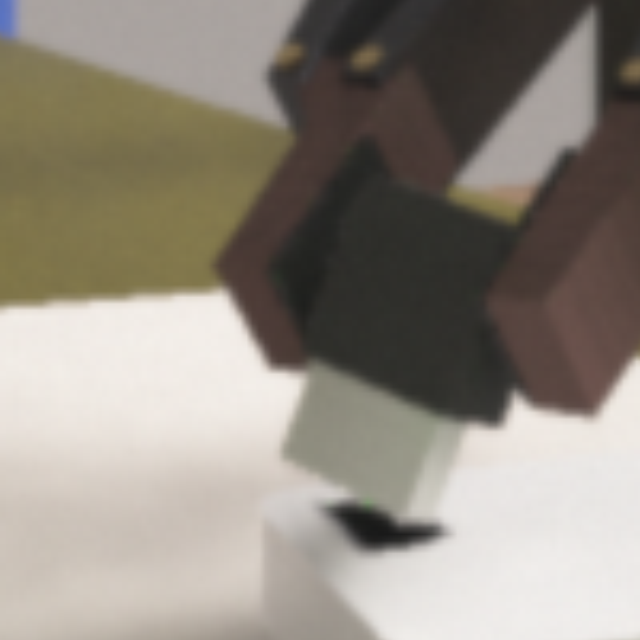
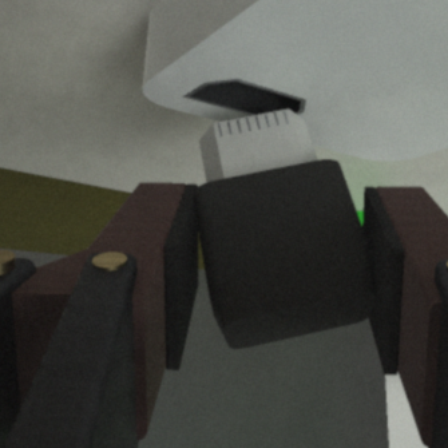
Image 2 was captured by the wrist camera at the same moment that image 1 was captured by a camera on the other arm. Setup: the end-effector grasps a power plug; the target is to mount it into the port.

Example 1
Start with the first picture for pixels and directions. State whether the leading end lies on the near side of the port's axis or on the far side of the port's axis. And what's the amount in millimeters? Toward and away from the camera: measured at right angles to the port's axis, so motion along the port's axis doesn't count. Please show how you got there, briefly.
The first picture: leading end at [363, 492], port at [385, 522]
The second picture: leading end at [252, 132], port at [252, 100]
Let g be the gap along the axis, d the offset away from the first picture's camera, and s the offset to the right in the first picture
s ≈ -2.9 mm
In the first picture it looks 4.1 mm out along the axis: 0.96 g + 0.29 d = 4.1
In the second picture it looks 0.2 mm across the axis (right is positive): -0.63 d + 0.78 s = 0.2
Solving: g = 5.5 mm, d = -3.9 mm
Final answer: Near side, 3.9 mm
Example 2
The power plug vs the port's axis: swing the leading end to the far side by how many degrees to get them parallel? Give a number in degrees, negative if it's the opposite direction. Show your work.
If it were straight, the power plug would be seen about 74° from end-on
It's seen about 81° from end-on
Its tail end leans 81 - 74 = 7° to the far side, so its leading end points to the near side
Final answer: 7
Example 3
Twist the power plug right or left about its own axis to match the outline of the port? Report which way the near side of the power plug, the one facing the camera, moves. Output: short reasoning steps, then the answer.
Across its leading end, its midline runs from [301, 461] to [428, 524]
Matched to the port, that would run from [340, 470] to [388, 515]
So it's rolled about 36° right
Final answer: Left
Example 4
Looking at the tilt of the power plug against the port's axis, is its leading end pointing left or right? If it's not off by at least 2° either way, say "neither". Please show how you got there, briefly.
Leading end at [363, 492]
30 mm back along its center line: [436, 284]
If it were straight, that would be at [357, 275]
The difference has a component of 79.3 px right
At about 7.3 px/mm, that's 79.3 / 7.3 = 10.9 mm
Its tail end leans asin(10.9 / 30) = 21° that way, so its leading end points left
Final answer: Left
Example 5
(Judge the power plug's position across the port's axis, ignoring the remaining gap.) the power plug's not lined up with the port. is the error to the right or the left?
to the left
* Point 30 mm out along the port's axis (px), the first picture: [379, 308]
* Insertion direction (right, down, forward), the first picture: [0.03, 1.00, 0.05]
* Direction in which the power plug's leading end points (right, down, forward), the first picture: [-0.34, 0.94, -0.06]
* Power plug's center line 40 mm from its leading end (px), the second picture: [298, 313]
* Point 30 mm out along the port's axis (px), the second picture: [248, 246]
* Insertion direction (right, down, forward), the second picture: [0.02, -0.92, 0.39]
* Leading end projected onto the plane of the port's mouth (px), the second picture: [252, 108]
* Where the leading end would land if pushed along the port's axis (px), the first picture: [364, 531]
